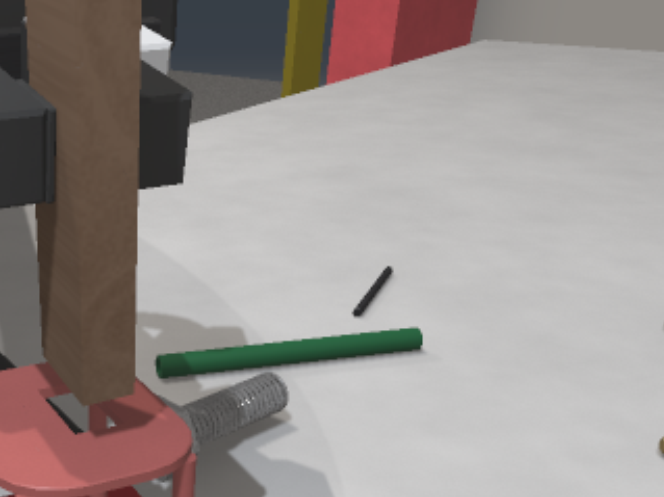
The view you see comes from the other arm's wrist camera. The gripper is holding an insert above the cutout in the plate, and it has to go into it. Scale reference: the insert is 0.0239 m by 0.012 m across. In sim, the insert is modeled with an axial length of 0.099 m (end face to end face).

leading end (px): [86, 373]
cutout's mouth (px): [79, 406]
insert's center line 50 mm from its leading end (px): [83, 148]
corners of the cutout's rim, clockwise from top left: [37, 390], [83, 380], [124, 423], [74, 434]
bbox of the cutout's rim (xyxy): [37, 380, 124, 434]
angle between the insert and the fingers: 87°
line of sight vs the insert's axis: 59°
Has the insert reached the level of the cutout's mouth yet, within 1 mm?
no
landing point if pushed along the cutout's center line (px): [87, 420]
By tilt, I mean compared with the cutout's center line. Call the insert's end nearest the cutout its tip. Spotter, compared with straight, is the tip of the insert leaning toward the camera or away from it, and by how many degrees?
Away from the camera, 5°
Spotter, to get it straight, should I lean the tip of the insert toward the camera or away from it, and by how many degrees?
Toward the camera, 5°
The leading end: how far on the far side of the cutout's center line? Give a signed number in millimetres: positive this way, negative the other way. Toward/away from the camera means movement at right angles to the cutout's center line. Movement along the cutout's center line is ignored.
-7.0
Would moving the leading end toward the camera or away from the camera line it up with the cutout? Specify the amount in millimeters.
away, 7.0 mm
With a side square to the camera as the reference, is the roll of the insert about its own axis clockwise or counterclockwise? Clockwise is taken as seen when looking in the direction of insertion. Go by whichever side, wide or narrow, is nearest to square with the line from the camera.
counterclockwise
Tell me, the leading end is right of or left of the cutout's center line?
right
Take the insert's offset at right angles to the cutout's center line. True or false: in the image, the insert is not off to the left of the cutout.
True
